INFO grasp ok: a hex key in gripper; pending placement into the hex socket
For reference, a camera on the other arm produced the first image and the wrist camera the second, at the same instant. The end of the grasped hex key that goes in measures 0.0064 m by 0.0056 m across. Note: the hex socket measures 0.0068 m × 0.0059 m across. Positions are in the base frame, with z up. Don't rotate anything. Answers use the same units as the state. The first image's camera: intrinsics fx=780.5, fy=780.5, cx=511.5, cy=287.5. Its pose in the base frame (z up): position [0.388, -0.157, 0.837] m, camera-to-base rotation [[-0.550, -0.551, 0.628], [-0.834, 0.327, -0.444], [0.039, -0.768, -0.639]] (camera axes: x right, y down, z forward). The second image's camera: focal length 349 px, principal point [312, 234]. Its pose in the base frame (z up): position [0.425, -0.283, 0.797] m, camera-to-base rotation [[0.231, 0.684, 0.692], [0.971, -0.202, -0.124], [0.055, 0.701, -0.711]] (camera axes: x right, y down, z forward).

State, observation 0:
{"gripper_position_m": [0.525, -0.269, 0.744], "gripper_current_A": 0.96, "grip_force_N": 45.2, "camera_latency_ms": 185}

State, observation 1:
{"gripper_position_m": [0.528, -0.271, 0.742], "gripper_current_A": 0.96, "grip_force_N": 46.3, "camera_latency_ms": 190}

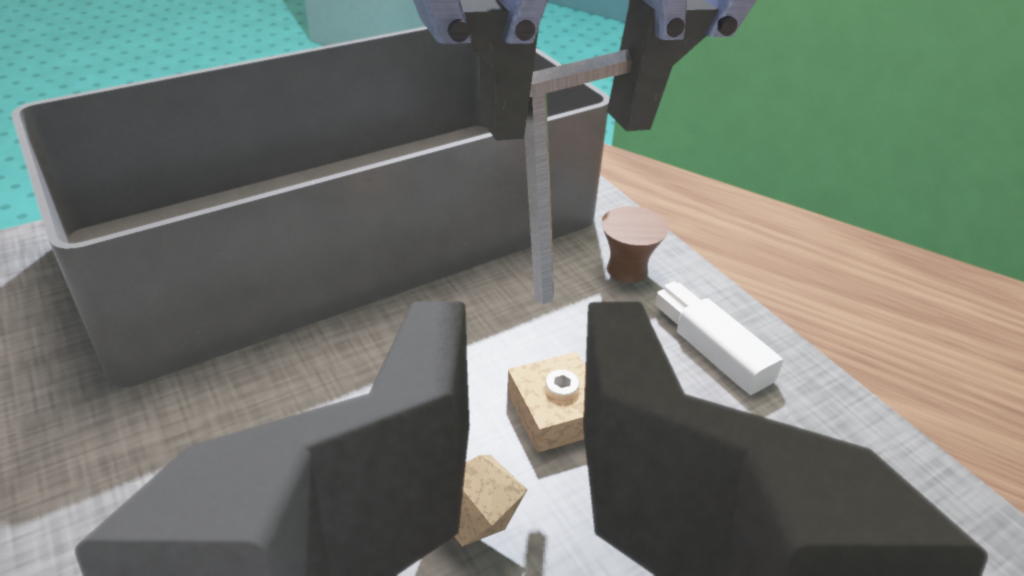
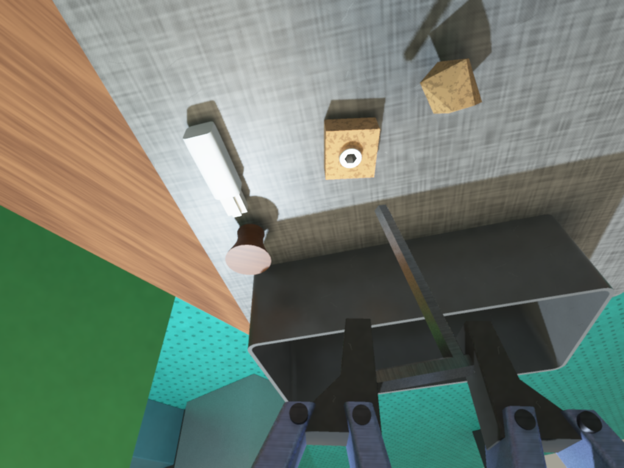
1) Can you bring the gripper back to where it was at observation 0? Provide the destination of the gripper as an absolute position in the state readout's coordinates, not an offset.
[0.525, -0.269, 0.744]
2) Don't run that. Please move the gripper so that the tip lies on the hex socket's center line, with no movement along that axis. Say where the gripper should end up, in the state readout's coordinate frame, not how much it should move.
[0.524, -0.279, 0.742]
